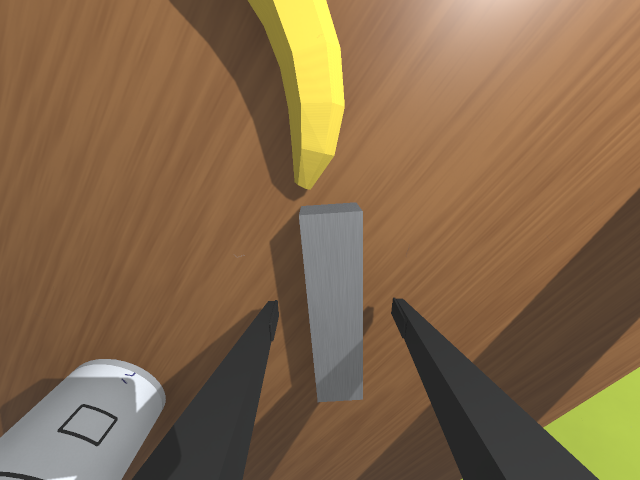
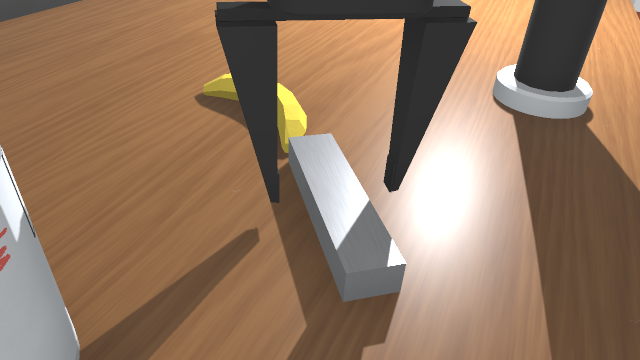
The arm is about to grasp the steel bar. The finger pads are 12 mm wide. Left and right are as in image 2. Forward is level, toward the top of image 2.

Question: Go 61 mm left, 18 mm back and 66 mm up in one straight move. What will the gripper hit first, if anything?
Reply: Nothing
